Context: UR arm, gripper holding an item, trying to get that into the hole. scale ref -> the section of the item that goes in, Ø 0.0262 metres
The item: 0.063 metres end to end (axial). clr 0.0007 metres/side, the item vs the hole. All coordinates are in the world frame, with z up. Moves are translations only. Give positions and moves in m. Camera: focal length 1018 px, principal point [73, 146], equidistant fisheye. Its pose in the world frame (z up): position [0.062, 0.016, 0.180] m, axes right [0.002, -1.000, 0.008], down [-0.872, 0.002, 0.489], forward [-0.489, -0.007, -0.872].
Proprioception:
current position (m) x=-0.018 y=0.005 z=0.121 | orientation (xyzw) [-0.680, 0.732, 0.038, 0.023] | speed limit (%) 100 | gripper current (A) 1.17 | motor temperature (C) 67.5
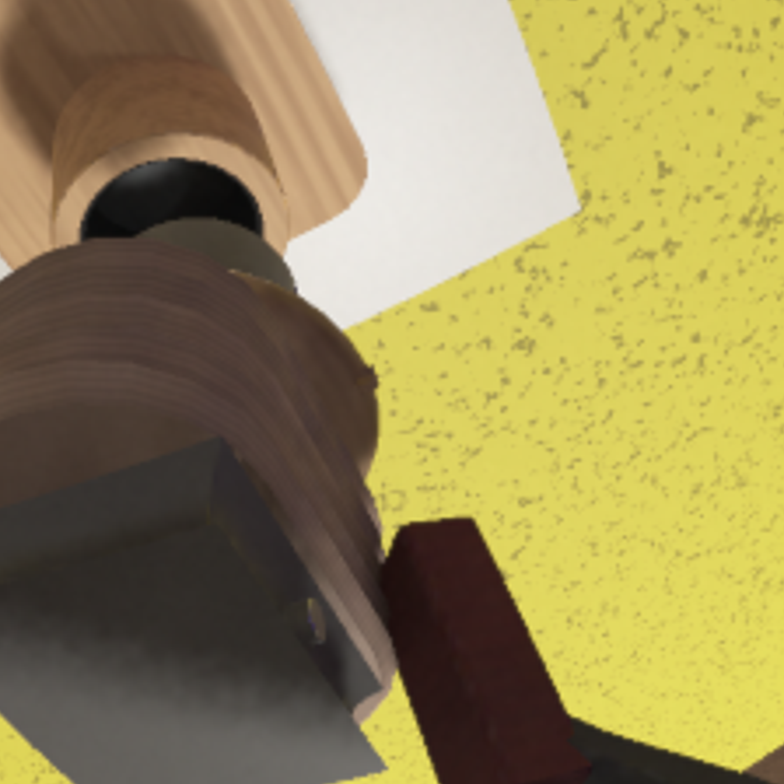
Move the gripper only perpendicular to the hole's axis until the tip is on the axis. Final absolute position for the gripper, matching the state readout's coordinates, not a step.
x=-0.027 y=0.006 z=0.121
